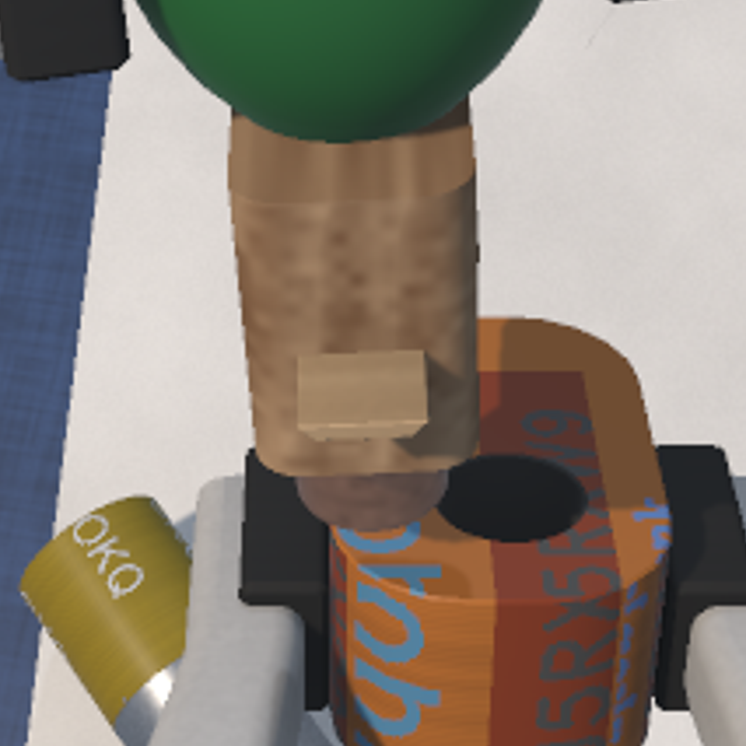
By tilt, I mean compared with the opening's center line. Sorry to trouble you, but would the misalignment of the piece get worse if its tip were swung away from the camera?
Yes
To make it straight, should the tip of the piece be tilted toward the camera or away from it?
The tip should be tilted 5.7° toward the camera.
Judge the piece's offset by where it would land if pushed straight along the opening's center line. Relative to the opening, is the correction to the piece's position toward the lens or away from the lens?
Away from the lens
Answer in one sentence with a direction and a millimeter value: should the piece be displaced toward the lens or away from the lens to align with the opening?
It should be displaced 8 mm away from the lens.
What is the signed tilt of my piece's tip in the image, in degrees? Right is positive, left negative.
2.9°
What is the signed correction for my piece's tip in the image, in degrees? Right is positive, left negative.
-2.9°
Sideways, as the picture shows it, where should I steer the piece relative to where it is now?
Further right
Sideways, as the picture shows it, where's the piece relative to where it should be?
Too far left
